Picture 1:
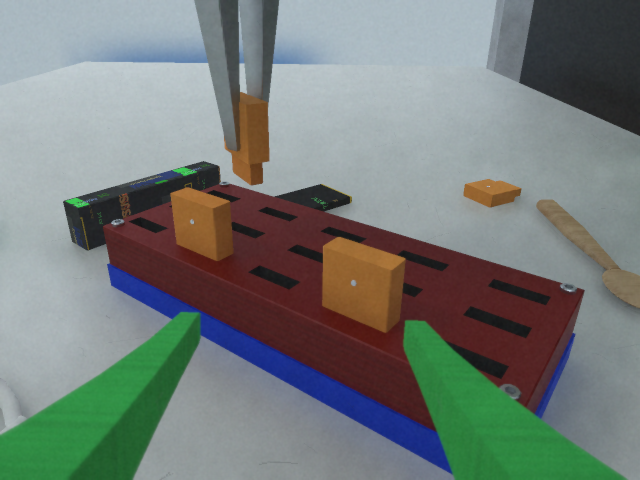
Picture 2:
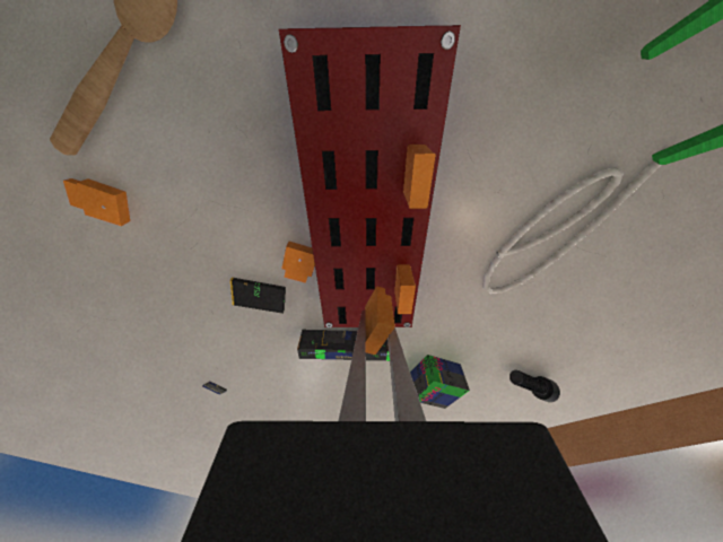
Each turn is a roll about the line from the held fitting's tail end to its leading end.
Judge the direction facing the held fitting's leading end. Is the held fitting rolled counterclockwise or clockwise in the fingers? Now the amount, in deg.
counterclockwise, 22.4 degrees
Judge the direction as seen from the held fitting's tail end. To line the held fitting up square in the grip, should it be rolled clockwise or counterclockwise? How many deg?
counterclockwise, 22.4 degrees
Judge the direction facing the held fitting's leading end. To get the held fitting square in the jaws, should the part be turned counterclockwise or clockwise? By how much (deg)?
clockwise, 22.4 degrees
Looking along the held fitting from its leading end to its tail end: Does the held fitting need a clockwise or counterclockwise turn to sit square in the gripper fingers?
clockwise
